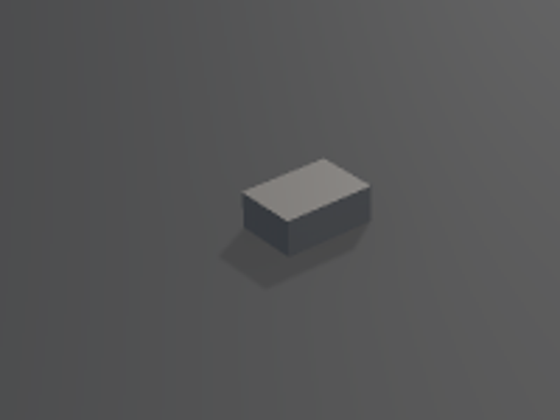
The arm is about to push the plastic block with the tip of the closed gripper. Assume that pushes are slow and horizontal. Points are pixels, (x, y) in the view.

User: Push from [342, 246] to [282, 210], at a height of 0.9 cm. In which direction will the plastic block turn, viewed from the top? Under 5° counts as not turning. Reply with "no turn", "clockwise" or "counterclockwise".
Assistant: clockwise
